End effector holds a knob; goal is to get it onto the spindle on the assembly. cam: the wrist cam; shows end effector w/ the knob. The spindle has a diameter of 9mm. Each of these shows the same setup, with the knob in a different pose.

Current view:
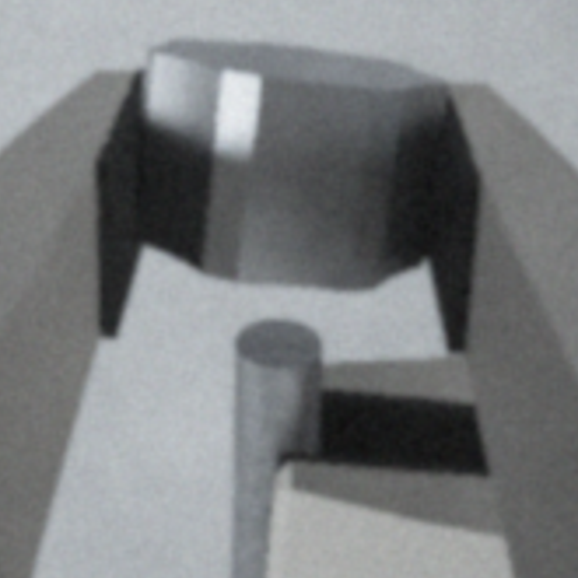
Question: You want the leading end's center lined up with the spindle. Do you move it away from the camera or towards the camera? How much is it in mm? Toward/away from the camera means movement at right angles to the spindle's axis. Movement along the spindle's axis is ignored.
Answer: Away, 1 mm
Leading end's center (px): (275, 241)
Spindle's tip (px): (278, 343)
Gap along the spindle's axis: 12 mm

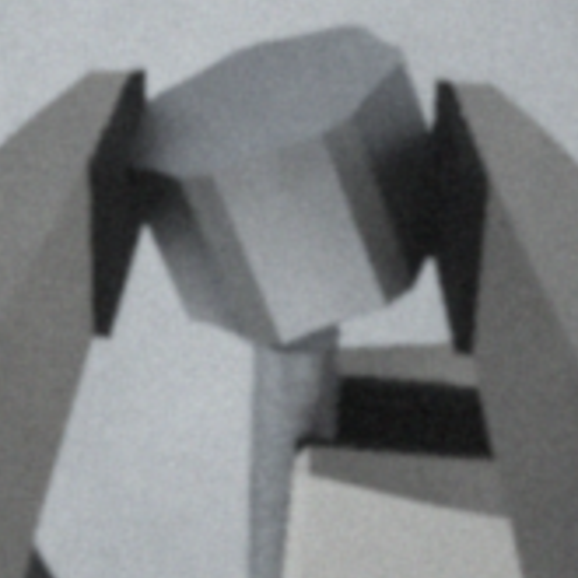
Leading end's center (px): (317, 250)
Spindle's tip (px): (296, 328)
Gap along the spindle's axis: 9 mm

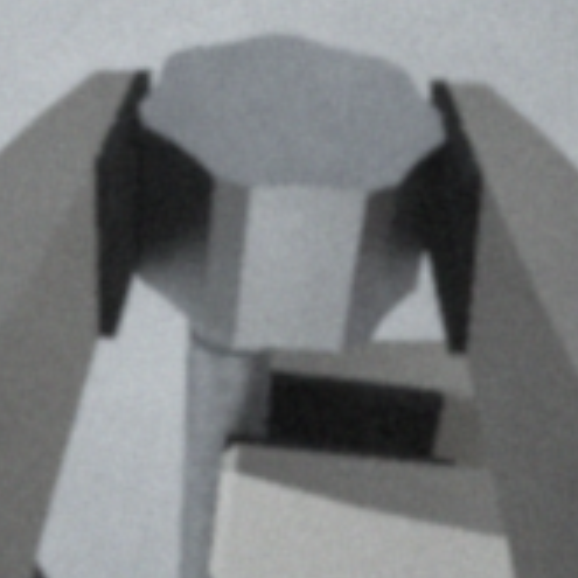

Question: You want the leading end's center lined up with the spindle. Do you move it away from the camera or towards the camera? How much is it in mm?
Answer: Away, 1 mm
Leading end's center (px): (275, 256)
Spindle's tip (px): (230, 330)
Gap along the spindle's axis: 10 mm

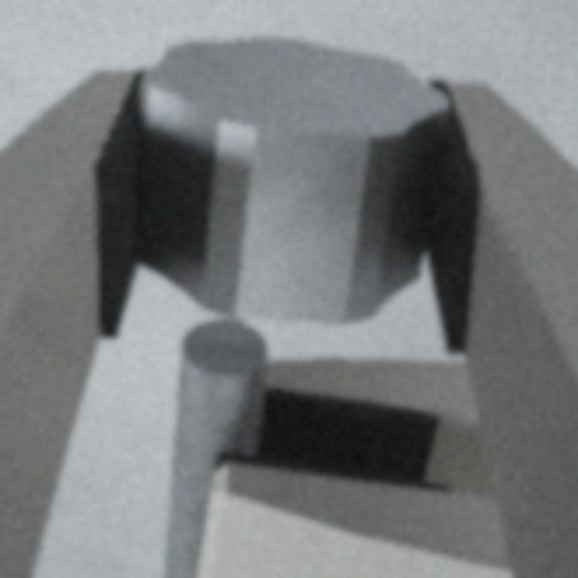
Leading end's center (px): (275, 250)
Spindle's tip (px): (224, 346)
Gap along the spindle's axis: 12 mm

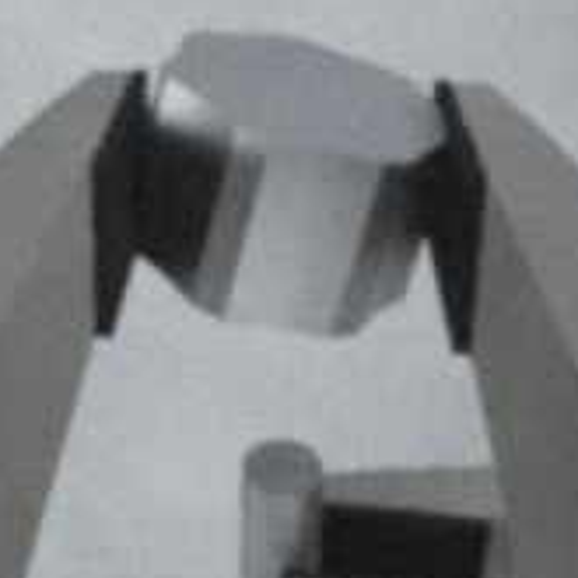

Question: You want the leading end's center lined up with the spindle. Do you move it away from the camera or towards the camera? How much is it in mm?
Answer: Away, 2 mm
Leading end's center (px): (264, 250)
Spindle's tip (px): (282, 466)
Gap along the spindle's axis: 27 mm

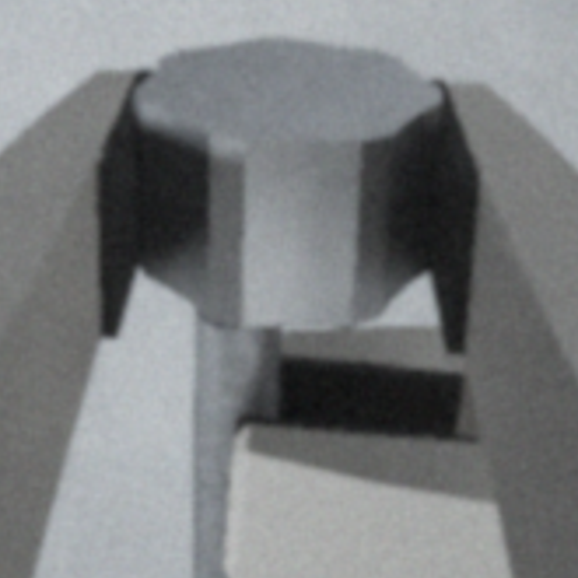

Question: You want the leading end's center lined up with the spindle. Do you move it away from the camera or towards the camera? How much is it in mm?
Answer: 0 mm
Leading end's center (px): (282, 252)
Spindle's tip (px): (238, 306)
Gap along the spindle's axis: 6 mm

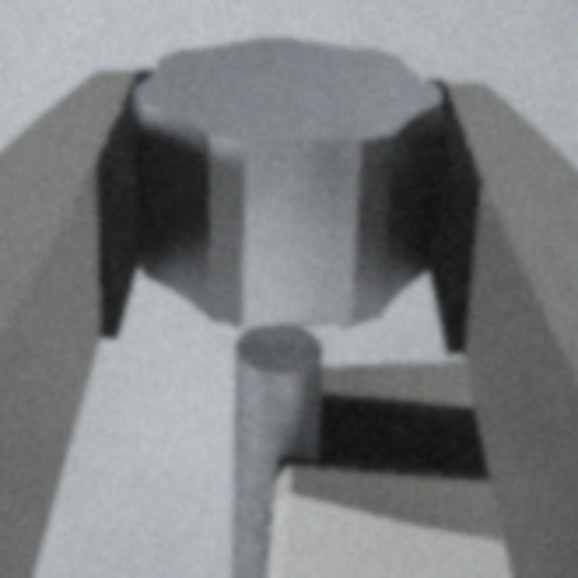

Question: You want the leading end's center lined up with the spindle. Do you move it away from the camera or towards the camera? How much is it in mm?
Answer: 0 mm
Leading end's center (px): (282, 252)
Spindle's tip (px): (279, 347)
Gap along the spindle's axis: 11 mm

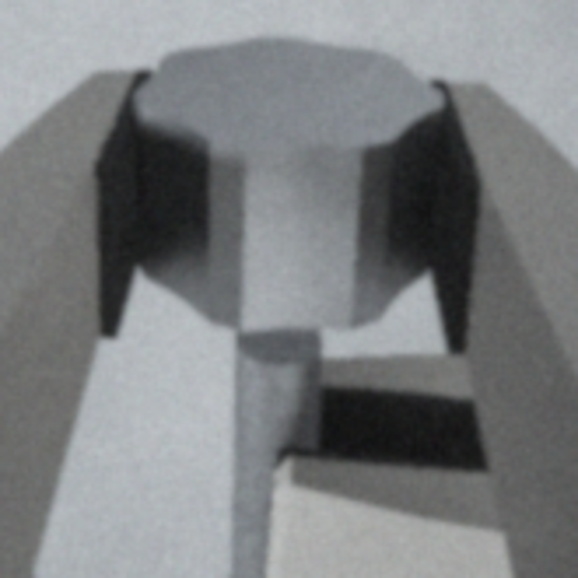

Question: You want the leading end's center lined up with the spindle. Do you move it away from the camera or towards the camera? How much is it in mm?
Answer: 0 mm
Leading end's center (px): (281, 253)
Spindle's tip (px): (279, 338)
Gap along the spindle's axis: 10 mm
